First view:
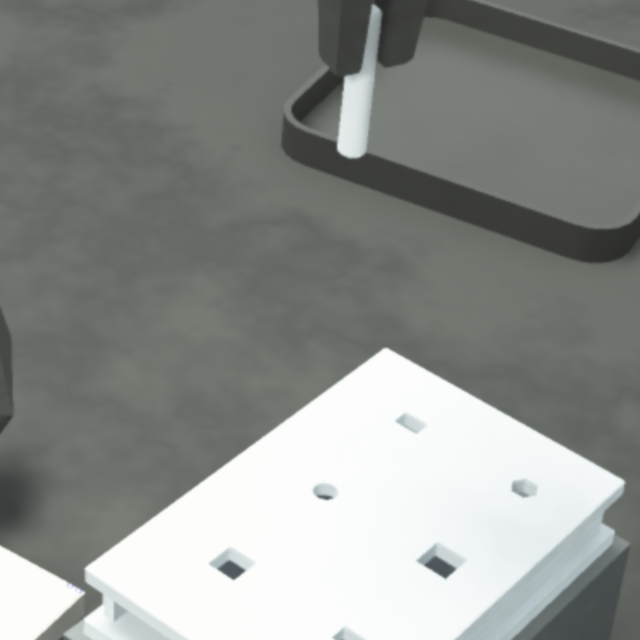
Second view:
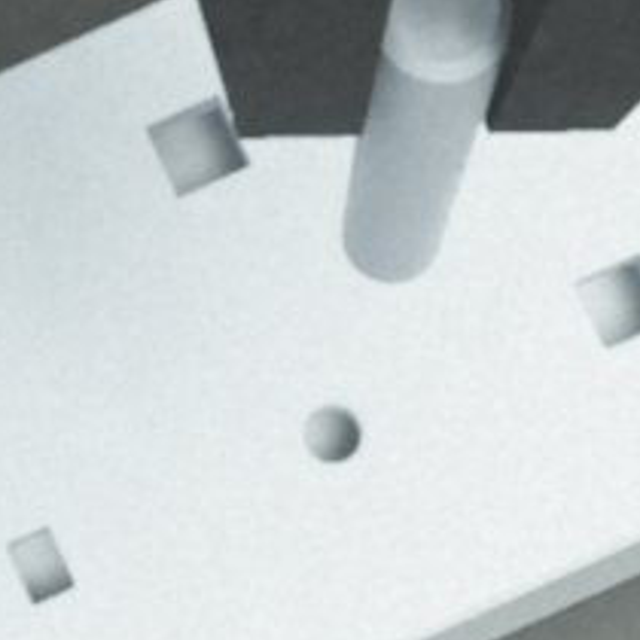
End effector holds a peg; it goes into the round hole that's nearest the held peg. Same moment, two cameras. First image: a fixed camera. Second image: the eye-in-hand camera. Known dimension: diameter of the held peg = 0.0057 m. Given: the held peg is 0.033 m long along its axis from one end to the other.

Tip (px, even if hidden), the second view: (390, 238)
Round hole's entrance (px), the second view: (332, 433)
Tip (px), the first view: (351, 151)
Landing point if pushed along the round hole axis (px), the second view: (334, 470)

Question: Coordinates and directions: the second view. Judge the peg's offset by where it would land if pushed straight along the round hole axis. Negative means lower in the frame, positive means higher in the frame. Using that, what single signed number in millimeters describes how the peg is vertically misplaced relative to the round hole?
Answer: -3.7 mm

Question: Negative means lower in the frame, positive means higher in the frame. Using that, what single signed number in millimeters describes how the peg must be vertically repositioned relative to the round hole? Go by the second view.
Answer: +3.7 mm
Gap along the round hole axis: 86.7 mm
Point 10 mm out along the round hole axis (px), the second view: (336, 415)
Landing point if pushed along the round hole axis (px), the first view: (317, 479)
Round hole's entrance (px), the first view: (325, 489)

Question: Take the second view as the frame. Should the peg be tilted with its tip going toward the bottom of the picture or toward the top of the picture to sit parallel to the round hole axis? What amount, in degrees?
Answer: Up, 1°
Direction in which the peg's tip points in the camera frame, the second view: [0.03, 0.12, 0.99]
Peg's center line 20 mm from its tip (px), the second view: (419, 116)

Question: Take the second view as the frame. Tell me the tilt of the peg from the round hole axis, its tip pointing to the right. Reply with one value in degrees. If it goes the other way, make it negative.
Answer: 0
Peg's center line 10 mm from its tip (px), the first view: (356, 109)

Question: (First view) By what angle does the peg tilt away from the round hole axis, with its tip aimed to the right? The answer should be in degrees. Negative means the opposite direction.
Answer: 0
